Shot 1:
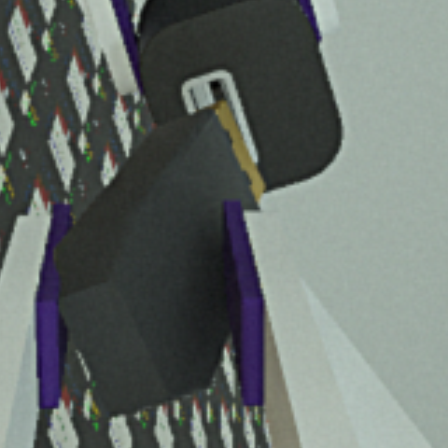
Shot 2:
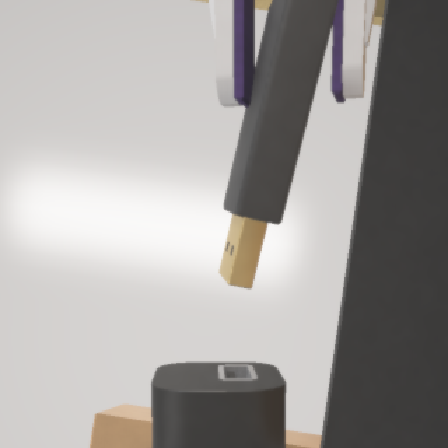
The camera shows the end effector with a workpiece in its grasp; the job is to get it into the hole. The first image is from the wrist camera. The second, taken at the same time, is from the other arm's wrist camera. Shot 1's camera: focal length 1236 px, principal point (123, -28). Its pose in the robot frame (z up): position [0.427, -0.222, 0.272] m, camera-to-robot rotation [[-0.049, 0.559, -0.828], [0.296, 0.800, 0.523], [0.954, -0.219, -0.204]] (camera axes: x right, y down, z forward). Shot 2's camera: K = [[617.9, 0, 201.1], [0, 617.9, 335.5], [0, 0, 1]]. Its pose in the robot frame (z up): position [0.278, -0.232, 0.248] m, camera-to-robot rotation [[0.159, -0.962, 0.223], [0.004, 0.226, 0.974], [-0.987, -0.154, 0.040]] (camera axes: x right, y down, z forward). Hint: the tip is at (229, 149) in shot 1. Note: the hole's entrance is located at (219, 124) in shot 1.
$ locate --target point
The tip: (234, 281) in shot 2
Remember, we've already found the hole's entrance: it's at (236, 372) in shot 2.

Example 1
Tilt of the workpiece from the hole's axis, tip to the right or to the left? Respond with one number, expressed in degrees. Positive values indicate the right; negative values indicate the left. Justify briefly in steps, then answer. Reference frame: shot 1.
Tip at (229, 149)
50 mm back along its center line: (123, 329)
If it were straight, that would be at (278, 353)
The difference has a component of 145.8 px to the left
At about 12.19 px/mm, that's 145.8 / 12.19 = 12.0 mm
Its rear end leans asin(12.0 / 50) = 14° that way, so its tip points to the right
=> 14

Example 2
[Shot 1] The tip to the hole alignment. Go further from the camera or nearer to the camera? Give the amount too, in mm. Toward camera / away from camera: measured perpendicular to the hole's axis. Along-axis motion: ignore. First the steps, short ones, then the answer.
Shot 1: tip at (229, 149), hole at (219, 124)
Shot 2: tip at (234, 281), hole at (236, 372)
Let g be the gap along the axis, d the offset away from shot 1's camera, and s the offset to the right in shot 1
s ≈ 0.4 mm
In shot 1 it looks 3.2 mm out along the axis: 0.32 g + 0.95 d = 3.2
In shot 2 it looks 16.8 mm out along the axis: 0.98 g + 0.2 d + 0.01 s = 16.8
Solving: g = 17.7 mm, d = -2.6 mm
=> 2.6 mm further

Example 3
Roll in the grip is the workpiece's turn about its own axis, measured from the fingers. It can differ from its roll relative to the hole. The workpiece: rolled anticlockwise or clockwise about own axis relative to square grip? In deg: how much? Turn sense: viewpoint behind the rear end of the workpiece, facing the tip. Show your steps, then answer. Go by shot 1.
Across its tip, its midline runs from (208, 105) to (249, 194)
Square in the fingers, that would run from (228, 101) to (229, 197)
So it's rolled about 24° anticlockwise
=> 24° anticlockwise

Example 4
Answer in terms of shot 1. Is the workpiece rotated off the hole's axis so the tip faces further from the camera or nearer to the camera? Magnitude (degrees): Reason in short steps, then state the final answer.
Tip at (229, 149)
50 mm back along its center line: (123, 329)
If it were straight, that would be at (278, 353)
The difference has a component of 47.6 px nearer to the camera
At about 11.31 px/mm, that's 47.6 / 11.31 = 4.2 mm
Its rear end leans asin(4.2 / 50) = 5° that way, so its tip points further from the camera
=> 5° further

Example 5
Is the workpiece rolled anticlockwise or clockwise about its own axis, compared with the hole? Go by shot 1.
Anticlockwise

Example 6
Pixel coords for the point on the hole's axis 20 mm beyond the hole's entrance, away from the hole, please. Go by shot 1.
(232, 176)

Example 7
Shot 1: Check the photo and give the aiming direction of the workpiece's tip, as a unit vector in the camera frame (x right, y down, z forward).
[0.26, -0.16, 0.95]

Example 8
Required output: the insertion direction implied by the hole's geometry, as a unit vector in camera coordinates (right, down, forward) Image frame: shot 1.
[0.00, -0.19, 0.98]

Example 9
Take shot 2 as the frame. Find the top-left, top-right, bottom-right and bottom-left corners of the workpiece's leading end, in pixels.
(218, 273), (240, 277), (252, 290), (227, 284)

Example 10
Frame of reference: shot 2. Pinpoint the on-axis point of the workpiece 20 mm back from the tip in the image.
(260, 172)

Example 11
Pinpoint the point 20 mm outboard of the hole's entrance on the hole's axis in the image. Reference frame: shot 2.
(236, 268)

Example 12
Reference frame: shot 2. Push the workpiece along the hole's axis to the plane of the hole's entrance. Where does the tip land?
(234, 374)

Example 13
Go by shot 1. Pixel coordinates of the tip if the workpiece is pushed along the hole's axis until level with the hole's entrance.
(218, 106)

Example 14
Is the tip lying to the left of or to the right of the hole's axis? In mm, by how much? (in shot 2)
0.5 mm left
